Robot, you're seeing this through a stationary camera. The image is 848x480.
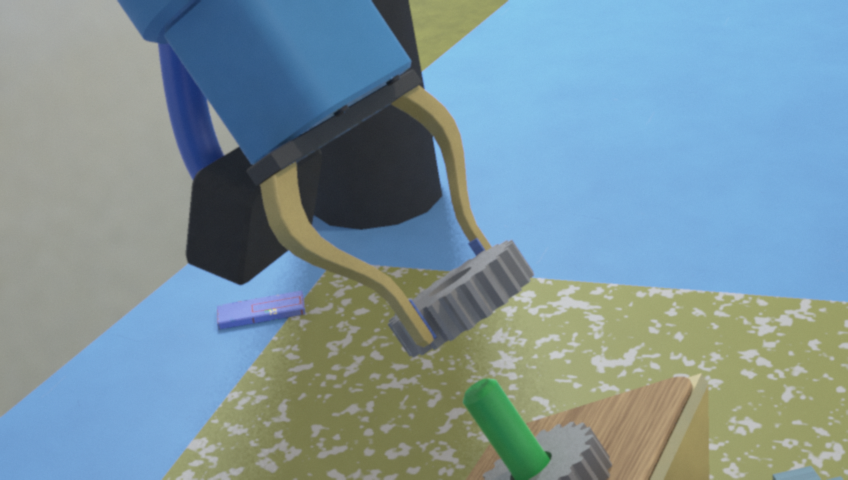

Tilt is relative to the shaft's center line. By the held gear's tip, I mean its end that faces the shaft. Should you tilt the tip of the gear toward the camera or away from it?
away
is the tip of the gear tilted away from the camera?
no
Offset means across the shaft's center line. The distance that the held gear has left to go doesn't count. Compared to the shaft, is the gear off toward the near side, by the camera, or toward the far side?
Toward the near side, 9.3 mm.
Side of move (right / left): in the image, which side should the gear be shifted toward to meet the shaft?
Left
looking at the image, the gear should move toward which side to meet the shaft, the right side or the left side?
the left side
